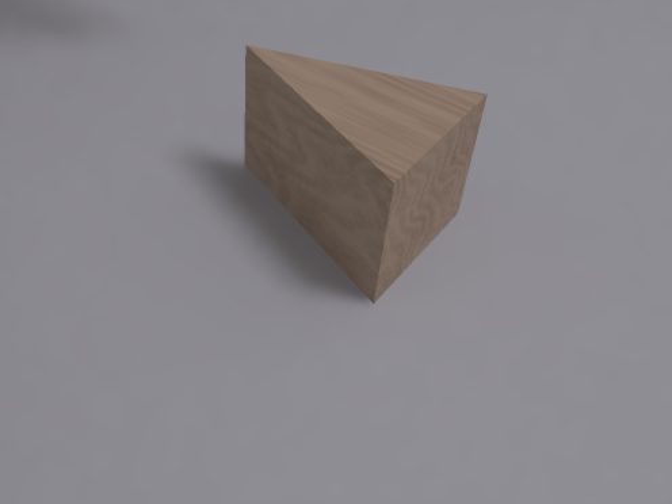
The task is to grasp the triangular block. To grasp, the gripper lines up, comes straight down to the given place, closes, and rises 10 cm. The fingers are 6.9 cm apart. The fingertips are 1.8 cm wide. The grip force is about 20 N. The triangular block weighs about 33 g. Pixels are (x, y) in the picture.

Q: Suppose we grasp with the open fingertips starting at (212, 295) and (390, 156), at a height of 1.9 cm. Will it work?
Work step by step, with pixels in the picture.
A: Way in: a finger hits the triangular block at (431, 101).
Answer: No
